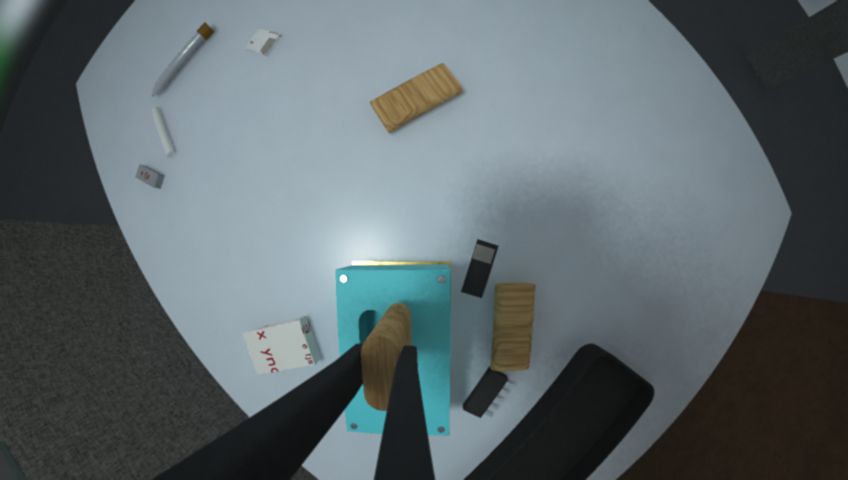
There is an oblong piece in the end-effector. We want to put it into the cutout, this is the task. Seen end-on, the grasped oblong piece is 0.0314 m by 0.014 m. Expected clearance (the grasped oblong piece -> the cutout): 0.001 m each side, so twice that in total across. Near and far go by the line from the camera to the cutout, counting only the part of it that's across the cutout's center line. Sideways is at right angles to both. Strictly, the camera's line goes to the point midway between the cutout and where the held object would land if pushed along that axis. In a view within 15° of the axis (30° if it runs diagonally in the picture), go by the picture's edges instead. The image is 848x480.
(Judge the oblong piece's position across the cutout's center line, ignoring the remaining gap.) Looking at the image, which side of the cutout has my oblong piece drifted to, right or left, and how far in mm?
Right, 12.2 mm
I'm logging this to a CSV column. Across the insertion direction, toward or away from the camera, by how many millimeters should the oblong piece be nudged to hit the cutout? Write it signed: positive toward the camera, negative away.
-14.9
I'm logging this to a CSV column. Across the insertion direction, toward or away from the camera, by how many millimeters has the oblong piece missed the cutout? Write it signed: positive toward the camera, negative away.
14.9
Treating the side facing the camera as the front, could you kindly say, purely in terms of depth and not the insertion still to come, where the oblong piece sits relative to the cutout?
In front of it
